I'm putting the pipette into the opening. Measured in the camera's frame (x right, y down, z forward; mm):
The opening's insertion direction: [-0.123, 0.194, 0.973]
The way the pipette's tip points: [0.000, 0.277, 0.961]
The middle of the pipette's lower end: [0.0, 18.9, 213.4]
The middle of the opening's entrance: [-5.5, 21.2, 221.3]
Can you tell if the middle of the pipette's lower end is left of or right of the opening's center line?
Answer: Right

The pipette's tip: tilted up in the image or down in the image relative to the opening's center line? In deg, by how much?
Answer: Down, 4.8 degrees

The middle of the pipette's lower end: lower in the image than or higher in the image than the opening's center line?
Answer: Higher

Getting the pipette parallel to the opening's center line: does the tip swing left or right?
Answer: Left
